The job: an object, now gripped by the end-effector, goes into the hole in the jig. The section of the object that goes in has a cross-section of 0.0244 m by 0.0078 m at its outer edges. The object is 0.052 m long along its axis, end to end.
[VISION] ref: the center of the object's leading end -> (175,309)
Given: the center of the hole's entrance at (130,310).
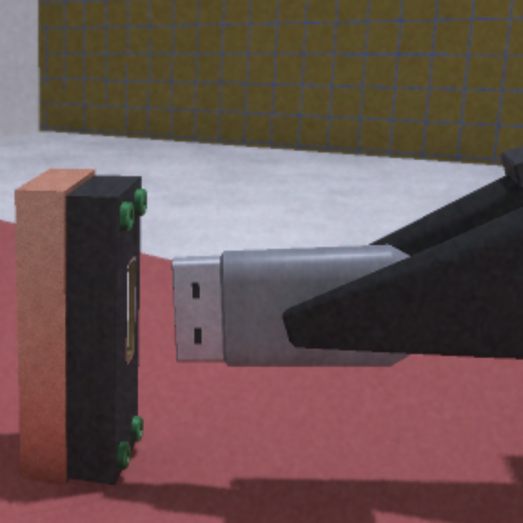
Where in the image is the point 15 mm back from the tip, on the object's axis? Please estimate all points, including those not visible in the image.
(242,308)

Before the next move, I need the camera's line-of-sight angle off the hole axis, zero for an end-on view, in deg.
79

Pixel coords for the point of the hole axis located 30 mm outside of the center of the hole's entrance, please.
(258,320)

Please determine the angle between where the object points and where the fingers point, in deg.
14

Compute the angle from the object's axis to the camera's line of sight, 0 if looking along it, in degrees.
85

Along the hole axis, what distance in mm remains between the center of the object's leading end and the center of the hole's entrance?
12.1 mm

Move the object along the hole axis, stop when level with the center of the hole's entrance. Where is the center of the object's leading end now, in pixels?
(123,305)

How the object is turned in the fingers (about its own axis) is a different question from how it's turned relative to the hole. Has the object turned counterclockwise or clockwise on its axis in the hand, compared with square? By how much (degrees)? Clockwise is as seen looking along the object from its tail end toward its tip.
4° clockwise

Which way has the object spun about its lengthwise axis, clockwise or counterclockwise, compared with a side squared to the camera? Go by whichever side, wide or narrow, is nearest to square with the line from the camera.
counterclockwise

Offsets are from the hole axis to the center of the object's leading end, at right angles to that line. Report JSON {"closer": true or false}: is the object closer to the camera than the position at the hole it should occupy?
{"closer": true}

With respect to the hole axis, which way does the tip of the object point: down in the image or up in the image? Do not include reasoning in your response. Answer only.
down

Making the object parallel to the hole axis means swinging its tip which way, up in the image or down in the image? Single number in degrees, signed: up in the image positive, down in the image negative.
+6

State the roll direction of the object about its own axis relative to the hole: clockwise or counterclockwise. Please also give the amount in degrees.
4° clockwise
